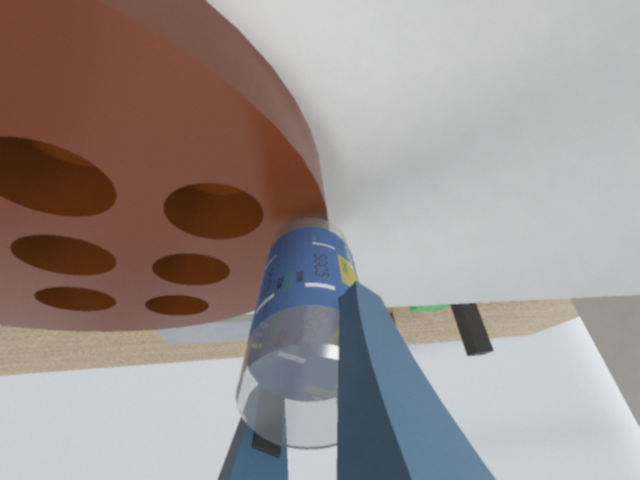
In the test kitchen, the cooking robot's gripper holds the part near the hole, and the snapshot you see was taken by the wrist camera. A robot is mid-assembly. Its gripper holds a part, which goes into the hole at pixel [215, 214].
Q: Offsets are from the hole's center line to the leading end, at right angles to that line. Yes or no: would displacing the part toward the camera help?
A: Yes
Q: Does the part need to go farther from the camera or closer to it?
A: Closer to the camera, by 16.8 mm.
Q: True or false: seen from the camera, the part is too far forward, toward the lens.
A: False
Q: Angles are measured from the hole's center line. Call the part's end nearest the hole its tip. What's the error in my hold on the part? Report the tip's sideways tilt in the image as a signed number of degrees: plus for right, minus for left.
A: 7°
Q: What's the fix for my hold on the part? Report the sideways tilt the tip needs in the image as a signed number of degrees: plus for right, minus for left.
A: -7°
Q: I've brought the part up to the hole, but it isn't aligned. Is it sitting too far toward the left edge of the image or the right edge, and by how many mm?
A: The right edge, 41.6 mm
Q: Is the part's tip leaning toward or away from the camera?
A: It's leaning away from the camera.
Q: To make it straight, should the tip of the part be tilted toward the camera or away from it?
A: The tip should be tilted 33° toward the camera.
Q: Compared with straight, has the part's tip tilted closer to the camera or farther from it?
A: Farther from the camera.
